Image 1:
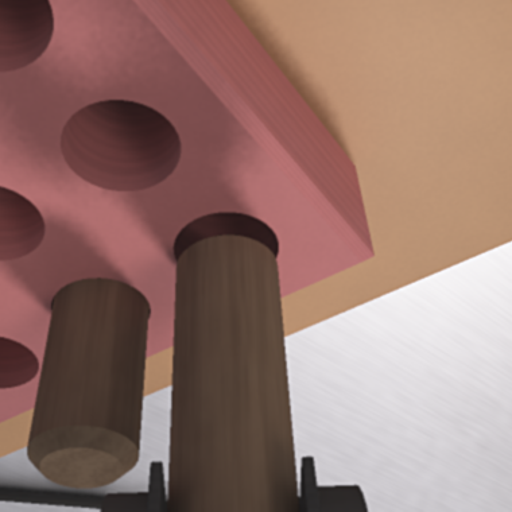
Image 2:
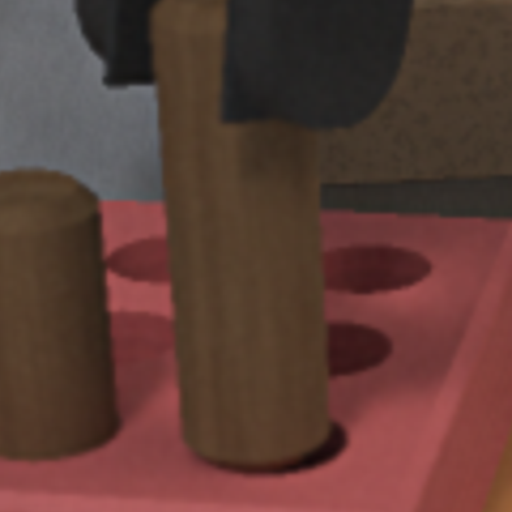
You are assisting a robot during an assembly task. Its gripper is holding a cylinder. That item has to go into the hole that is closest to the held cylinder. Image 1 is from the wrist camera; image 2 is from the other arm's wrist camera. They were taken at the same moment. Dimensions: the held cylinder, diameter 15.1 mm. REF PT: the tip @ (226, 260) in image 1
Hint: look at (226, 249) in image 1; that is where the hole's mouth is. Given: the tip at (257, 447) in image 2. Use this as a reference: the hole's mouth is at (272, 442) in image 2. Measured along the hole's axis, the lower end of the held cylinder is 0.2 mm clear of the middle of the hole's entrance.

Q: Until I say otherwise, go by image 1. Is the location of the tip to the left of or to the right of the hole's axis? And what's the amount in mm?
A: 0.0 mm
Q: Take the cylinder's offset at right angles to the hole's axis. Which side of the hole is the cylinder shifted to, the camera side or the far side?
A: The far side, 2.2 mm.
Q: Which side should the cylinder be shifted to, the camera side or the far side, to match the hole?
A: The camera side, 2.2 mm.
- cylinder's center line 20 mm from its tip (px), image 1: (229, 374)
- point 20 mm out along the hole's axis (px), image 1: (229, 364)
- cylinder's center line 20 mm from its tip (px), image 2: (246, 266)
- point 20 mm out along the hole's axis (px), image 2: (262, 261)
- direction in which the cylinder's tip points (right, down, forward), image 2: [-0.01, 0.90, 0.44]
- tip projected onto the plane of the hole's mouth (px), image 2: (257, 449)
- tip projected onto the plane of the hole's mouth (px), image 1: (226, 259)
